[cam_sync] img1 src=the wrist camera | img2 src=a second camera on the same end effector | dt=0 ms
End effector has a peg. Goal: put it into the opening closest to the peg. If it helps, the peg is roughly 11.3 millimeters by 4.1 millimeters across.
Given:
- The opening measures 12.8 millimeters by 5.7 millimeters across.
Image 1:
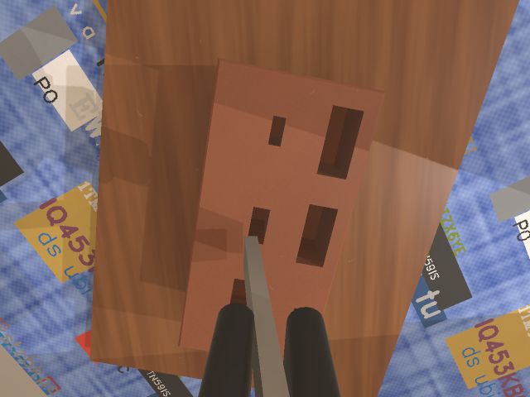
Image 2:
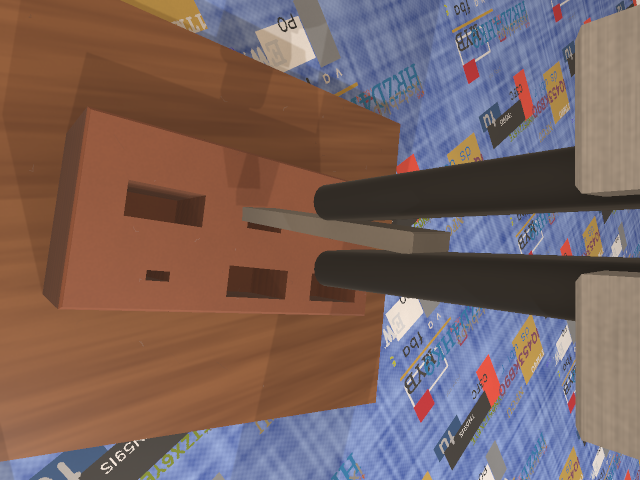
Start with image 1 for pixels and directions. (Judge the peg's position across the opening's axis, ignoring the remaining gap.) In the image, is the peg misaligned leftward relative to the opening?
Yes
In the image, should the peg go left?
No
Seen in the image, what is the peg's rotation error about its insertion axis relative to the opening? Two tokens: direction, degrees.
anticlockwise 8
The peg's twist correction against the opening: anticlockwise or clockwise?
The twist correction is clockwise.
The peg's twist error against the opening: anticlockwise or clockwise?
The twist error is anticlockwise.
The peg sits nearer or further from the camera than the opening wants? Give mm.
Further, 6.5 mm.
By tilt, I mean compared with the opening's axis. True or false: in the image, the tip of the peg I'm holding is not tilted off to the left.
False
